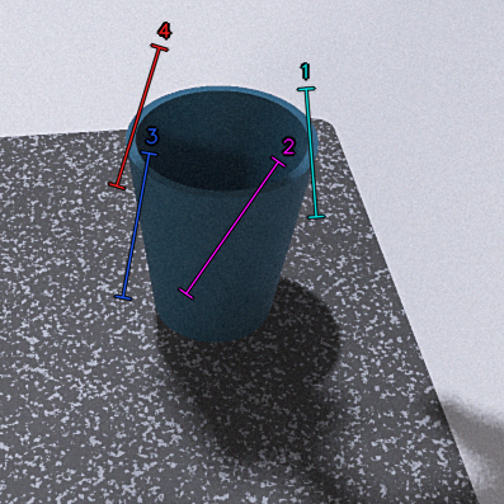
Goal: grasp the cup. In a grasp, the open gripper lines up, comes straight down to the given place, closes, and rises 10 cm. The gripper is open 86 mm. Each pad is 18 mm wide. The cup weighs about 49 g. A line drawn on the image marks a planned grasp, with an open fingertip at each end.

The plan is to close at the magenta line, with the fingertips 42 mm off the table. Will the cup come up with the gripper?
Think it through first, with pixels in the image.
Open fingertips: (186, 293) and (278, 161)
Way in: clear.
The fingers overlap it by 39 mm from their tips.
Width at the pads: 62 mm
Once gripped, the pads press on it about 5° from head-on.
Weight: about 49 g
Center of mass: (216, 228), 7 mm horizontally from the middle of where it's gripped
The pads can hold that.
Answer: Yes
